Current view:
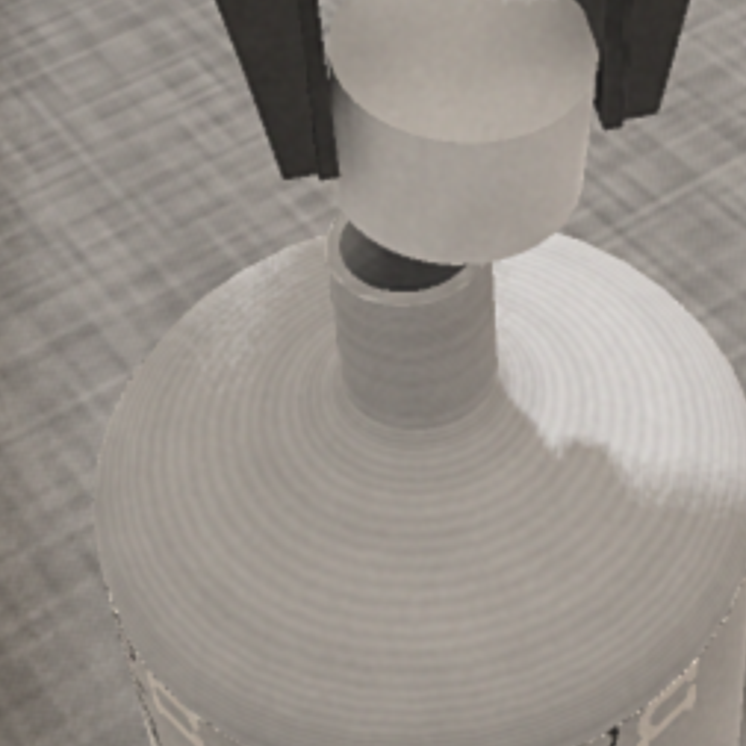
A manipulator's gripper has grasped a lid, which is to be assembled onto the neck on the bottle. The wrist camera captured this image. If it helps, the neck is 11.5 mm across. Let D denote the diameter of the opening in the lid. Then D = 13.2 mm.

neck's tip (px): (407, 241)
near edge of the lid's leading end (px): (464, 267)
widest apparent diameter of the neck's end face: 167 px
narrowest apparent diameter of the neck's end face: 121 px
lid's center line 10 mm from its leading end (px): (463, 60)
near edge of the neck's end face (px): (412, 303)
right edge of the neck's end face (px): (490, 234)
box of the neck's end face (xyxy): [324, 182, 490, 303]
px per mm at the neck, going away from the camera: 10.6
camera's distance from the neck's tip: 14.7 cm
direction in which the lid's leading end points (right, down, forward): [-0.09, 0.69, 0.72]
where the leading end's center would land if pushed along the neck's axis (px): (462, 264)
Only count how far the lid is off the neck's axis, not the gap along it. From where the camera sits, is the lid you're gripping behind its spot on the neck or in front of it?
In front
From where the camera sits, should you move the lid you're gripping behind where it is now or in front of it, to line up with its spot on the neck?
Behind
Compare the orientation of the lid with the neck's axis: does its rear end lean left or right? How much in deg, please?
5° right
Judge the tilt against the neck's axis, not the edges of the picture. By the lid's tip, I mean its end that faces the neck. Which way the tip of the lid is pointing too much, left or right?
It points too much to the left.
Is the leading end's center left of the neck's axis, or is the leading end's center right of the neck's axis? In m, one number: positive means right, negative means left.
0.0036
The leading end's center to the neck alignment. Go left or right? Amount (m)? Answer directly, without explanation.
0.0036 m left
